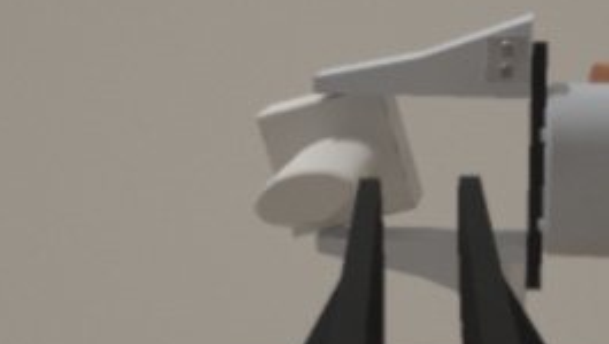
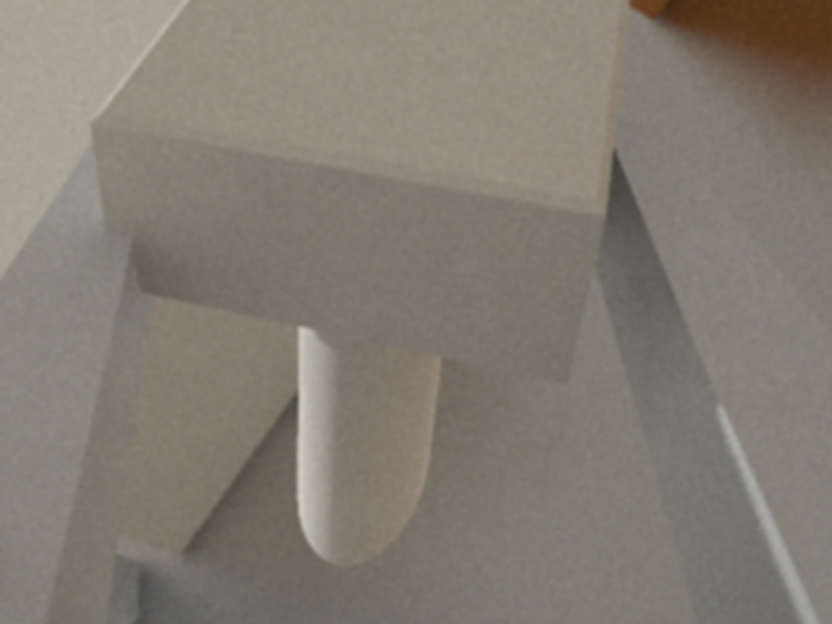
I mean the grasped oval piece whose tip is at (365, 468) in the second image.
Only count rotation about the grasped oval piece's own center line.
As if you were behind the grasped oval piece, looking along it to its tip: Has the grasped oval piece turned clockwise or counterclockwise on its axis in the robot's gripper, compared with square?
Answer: Clockwise
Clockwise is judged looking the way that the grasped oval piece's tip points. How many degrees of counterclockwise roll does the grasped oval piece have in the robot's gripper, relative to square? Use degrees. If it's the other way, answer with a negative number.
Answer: -16
